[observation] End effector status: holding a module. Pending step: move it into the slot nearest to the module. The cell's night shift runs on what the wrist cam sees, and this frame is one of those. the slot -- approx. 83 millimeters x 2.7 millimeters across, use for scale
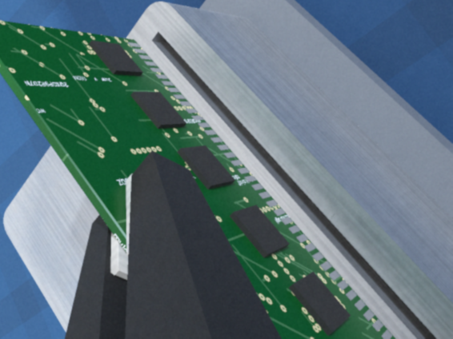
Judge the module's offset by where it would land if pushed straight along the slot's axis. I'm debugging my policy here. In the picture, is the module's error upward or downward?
Downward
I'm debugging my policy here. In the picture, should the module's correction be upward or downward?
Upward
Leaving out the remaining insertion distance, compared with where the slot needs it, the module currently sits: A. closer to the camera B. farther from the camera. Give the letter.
B
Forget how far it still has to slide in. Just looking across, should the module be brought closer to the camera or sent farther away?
closer
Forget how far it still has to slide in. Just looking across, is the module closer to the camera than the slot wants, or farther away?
farther away
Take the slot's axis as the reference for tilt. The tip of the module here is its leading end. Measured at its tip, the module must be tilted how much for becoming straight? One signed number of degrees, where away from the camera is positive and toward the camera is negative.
-2°
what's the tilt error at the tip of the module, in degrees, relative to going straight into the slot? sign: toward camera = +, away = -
-2°
